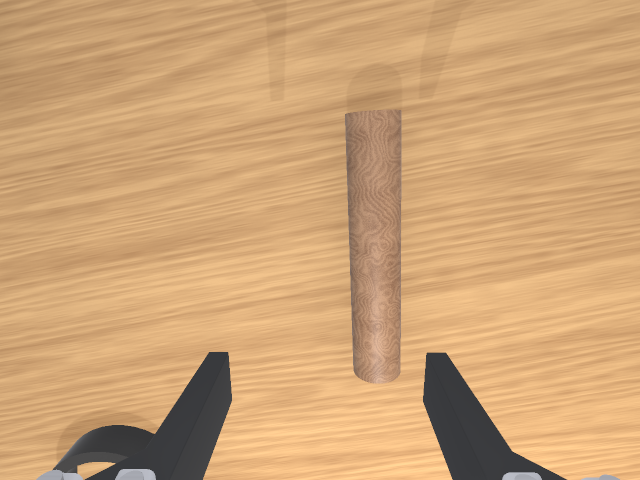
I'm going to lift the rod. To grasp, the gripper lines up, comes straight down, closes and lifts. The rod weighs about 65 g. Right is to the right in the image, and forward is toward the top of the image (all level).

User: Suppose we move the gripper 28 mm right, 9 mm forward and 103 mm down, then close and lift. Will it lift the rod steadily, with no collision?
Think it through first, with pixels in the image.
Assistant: Open fingertips: (322, 254) and (427, 254)
Their height above the table: 17 mm
Way in: clear.
The fingers overlap it by 12 mm from their tips.
Width at the pads: 29 mm
Once gripped, the pads press on it about 10° from head-on.
Weight: about 65 g
Center of mass: (374, 252), 0 mm horizontally from the middle of where it's gripped
The pads can hold that.
Answer: Yes.

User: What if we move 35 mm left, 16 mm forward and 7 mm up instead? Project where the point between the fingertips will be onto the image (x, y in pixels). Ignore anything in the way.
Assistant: (205, 342)

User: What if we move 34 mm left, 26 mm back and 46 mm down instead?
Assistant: (252, 365)

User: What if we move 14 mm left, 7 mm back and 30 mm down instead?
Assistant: (291, 346)

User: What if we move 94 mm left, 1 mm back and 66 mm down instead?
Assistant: (136, 295)

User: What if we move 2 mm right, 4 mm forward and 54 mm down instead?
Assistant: (330, 296)

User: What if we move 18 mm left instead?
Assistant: (269, 376)

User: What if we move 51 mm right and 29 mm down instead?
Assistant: (458, 332)
